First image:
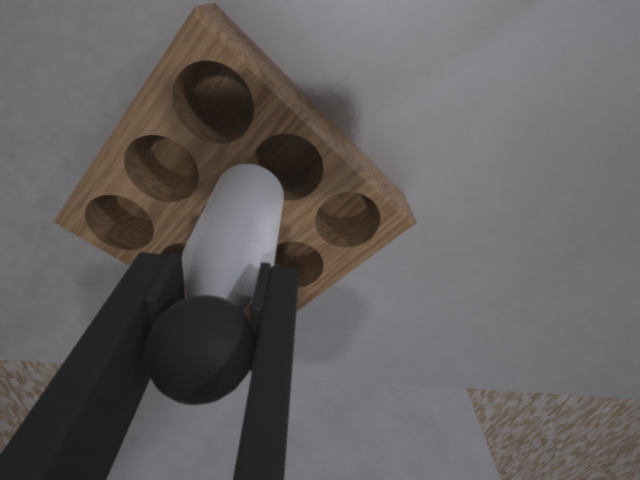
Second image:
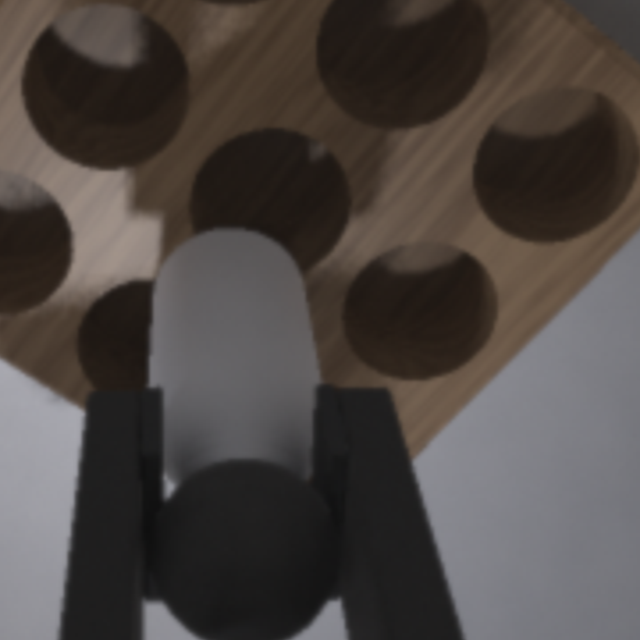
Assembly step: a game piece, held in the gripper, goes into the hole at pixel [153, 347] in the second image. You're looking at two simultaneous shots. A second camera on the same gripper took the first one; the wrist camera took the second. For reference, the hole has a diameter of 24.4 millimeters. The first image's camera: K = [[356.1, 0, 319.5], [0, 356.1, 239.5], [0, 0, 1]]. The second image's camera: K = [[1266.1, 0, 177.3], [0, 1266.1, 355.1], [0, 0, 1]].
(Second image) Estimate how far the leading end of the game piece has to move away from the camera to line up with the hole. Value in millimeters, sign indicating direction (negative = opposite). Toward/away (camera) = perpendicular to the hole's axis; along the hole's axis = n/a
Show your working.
The second image: leading end at (228, 296), hole at (153, 347)
The first image: leading end at (250, 194), hole at (287, 169)
Let g be the gap along the axis, d the offset away from the second image's camera, and s the offset to the right in the second image
s ≈ 11.9 mm
In the second image it looks -8.4 mm out along the axis: 0.47 g + 0.88 d - 0.05 s = -8.4
In the first image it looks 10.7 mm out along the axis: 0.41 g - 0.91 d + 0.05 s = 10.7
Solving: g = 2.3 mm, d = -10.1 mm
=> 10.1

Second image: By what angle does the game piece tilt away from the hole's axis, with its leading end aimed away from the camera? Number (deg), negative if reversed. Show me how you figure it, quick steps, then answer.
If it were straight, the game piece would be seen about 26° from end-on
It's seen about 26° from end-on
Its rear end leans 26 - 26 = 0°
=> 0

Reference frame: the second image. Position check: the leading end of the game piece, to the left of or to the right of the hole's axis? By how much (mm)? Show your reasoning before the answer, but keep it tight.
Leading end at (228, 296), hole at (153, 347)
Gap along the axis ≈ 2.3 mm
Pushed straight in, it lands at (228, 290)
Its miss has a component of 75.4 px to the right
Scale that way ≈ 6.36 px/mm
Offset = 75.4 / 6.36 = 11.9 mm
=> 11.9 mm right

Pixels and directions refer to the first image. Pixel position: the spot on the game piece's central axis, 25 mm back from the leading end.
(237, 235)

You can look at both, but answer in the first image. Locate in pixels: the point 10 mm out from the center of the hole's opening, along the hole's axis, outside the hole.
(285, 182)

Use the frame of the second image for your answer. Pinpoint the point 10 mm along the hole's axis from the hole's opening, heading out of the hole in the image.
(151, 378)

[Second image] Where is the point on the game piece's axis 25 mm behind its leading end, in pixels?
(233, 376)

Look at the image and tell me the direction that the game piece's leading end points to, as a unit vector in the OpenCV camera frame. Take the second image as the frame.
[0.01, -0.48, 0.88]

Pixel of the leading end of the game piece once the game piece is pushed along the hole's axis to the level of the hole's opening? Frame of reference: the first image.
(251, 191)
